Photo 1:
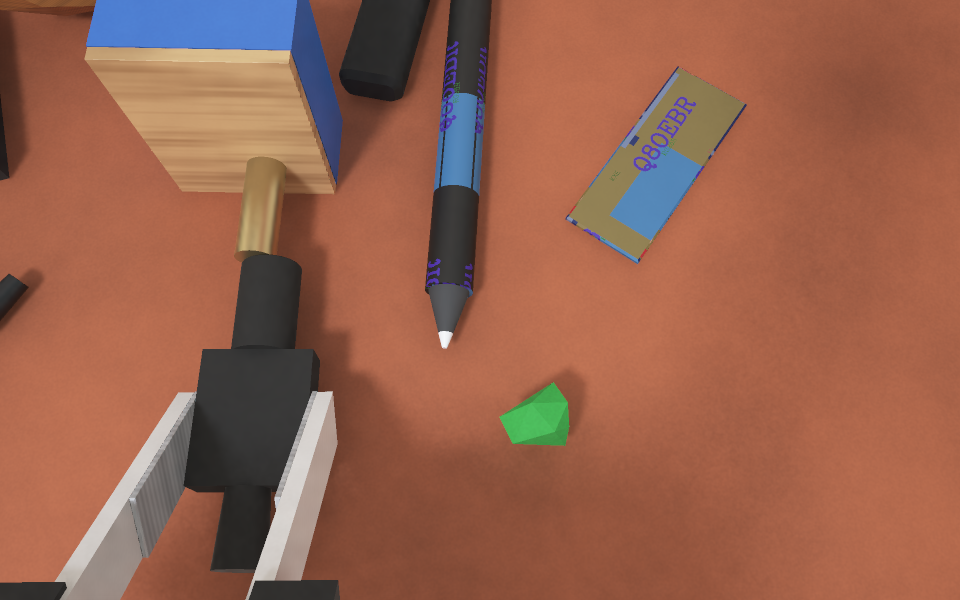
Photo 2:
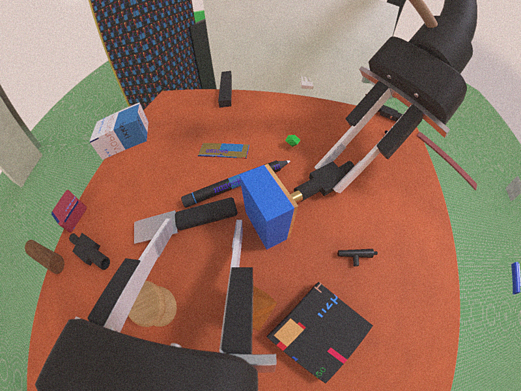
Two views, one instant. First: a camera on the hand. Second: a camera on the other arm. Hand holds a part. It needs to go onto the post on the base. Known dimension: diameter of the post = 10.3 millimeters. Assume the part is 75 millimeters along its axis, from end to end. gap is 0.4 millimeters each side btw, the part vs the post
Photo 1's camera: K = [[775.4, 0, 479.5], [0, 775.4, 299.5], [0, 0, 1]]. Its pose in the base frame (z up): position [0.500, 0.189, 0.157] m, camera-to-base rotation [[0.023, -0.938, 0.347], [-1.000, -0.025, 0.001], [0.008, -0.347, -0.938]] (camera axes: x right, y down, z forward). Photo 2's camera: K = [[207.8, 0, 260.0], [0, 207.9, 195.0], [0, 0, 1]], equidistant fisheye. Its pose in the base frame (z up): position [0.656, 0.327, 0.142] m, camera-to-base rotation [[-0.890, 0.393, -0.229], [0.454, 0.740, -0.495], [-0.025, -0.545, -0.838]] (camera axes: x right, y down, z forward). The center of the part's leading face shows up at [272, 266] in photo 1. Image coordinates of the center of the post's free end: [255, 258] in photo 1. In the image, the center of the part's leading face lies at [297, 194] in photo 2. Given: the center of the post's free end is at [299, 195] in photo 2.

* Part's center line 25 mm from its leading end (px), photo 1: [262, 358]
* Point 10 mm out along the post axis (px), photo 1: [250, 295]
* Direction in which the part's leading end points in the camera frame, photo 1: [-0.01, -0.92, 0.39]
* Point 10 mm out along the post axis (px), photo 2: [308, 191]
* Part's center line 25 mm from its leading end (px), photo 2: [317, 184]
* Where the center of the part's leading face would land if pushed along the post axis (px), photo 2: [297, 195]
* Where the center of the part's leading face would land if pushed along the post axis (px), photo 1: [272, 264]
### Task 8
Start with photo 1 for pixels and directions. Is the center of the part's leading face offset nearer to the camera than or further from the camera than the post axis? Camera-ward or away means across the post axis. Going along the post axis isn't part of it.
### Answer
Further
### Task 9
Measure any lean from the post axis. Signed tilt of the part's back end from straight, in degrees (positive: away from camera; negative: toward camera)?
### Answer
-3°
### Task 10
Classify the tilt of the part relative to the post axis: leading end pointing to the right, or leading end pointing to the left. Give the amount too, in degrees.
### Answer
1° left
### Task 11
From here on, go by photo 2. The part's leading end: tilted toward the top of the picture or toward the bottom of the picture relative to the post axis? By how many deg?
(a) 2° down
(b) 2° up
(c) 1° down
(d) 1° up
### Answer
a
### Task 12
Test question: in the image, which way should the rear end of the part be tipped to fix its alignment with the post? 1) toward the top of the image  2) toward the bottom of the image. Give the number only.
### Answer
2
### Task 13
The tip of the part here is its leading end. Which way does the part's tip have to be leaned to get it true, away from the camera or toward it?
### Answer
Toward
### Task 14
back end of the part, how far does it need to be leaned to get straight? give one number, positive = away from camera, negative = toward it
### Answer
+2°
